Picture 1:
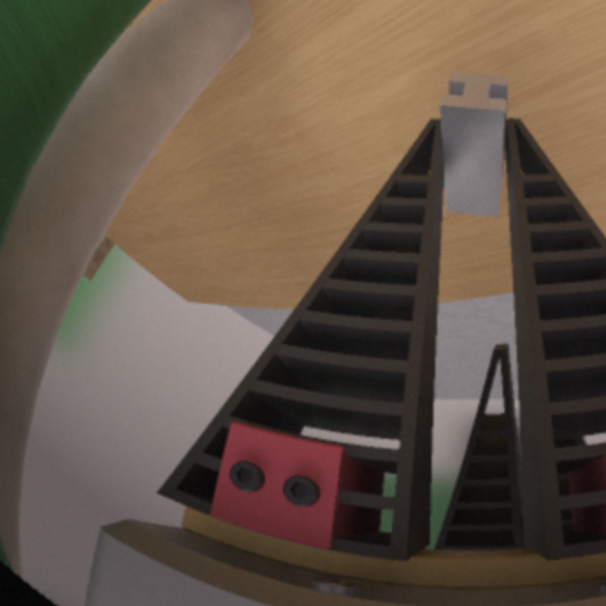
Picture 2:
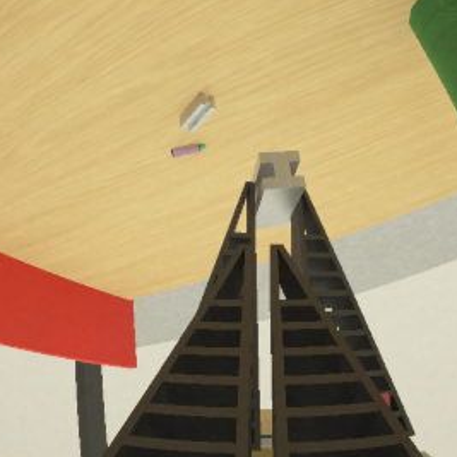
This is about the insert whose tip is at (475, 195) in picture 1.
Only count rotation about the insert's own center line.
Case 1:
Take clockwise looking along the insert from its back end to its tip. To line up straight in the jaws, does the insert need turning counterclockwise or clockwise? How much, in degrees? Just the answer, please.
Counterclockwise, 8 degrees
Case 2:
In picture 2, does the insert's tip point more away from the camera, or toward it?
Toward
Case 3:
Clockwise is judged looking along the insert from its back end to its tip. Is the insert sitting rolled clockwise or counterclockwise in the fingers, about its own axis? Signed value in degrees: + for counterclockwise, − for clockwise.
-8
